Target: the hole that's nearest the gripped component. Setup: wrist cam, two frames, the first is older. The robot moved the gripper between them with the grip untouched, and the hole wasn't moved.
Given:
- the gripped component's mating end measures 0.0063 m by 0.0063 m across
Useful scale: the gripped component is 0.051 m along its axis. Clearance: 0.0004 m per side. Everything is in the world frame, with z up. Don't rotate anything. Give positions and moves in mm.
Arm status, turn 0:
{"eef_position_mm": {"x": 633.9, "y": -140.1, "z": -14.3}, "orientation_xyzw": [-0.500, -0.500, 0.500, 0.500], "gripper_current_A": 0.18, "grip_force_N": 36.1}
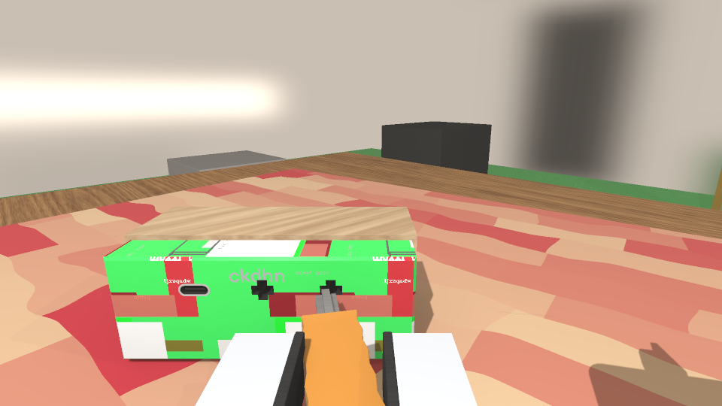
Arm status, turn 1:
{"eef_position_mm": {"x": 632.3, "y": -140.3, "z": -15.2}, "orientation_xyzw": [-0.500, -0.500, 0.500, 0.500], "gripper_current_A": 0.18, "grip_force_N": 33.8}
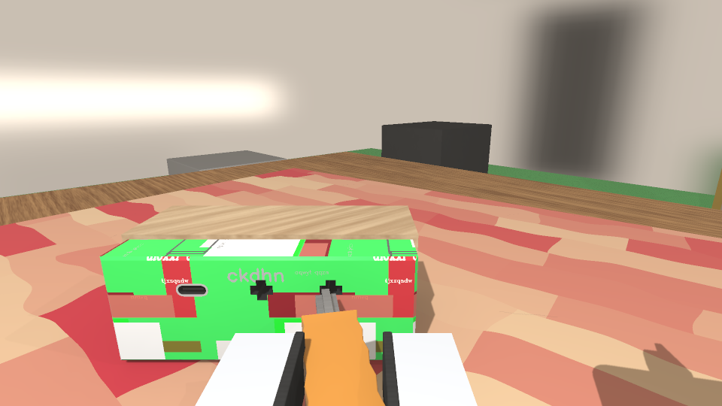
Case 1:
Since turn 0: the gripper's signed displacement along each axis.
{"x": -1.6, "y": -0.2, "z": -0.9}
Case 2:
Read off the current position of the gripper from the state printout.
{"x": 632.3, "y": -140.3, "z": -15.2}
